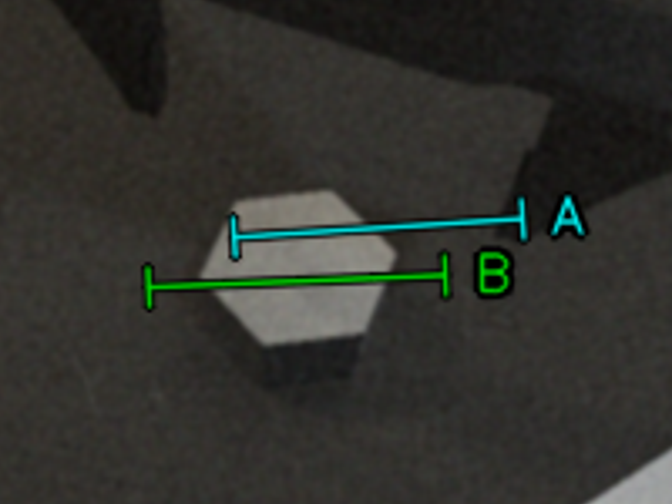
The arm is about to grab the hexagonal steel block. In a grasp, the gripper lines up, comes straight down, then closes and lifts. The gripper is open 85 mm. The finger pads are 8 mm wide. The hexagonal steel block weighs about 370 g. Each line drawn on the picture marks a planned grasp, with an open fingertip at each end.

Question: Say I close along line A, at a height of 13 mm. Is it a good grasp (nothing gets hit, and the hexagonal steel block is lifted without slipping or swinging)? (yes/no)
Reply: no
